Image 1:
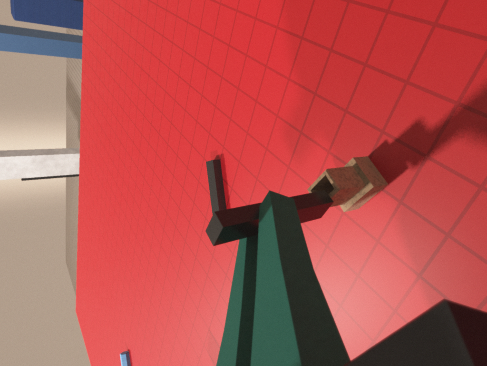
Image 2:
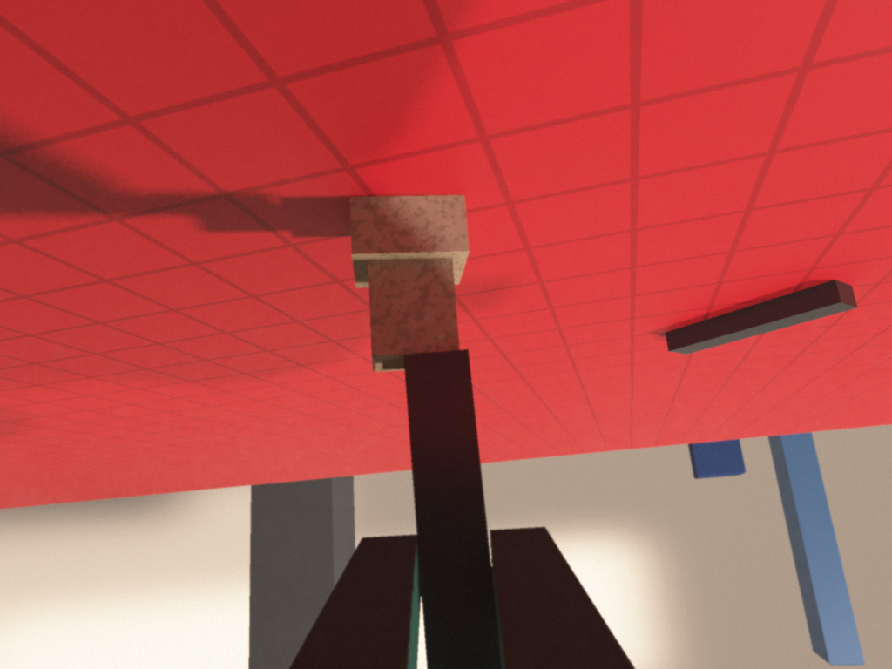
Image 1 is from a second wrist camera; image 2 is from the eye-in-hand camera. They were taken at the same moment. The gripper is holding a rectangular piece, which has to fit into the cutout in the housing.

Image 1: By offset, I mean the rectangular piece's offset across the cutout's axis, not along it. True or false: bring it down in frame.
False

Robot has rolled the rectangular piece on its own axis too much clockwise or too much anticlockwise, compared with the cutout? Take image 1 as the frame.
anticlockwise

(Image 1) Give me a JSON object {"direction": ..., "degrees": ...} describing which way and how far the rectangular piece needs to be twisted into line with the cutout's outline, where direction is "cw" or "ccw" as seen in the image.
{"direction": "cw", "degrees": 7}

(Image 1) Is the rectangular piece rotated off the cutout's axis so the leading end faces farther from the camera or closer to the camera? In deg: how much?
1° closer

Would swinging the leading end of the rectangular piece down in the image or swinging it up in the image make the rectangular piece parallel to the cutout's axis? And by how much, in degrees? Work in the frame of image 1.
1° down

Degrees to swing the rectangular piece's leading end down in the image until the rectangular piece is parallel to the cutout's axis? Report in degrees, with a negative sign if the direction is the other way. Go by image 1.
1
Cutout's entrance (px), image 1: [322, 189]
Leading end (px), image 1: [322, 204]
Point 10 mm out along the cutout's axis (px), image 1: [299, 193]
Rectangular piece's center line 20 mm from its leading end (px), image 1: [274, 215]
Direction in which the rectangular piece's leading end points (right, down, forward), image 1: [0.81, -0.12, 0.57]
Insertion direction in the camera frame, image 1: [0.81, -0.10, 0.58]
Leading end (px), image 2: [436, 357]
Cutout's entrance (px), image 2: [414, 363]
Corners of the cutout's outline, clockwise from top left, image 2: [382, 360], [448, 357], [444, 367], [382, 369]
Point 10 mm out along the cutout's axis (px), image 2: [419, 440]
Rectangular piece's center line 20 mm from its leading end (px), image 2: [451, 522]
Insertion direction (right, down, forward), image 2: [-0.07, -0.96, 0.28]
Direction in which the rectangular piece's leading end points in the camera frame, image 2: [-0.09, -0.95, 0.29]
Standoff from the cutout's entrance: 0.3 mm
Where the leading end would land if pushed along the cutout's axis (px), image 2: [436, 355]
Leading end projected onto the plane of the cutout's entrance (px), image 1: [323, 204]

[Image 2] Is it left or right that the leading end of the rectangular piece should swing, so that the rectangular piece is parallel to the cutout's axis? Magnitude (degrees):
1° right
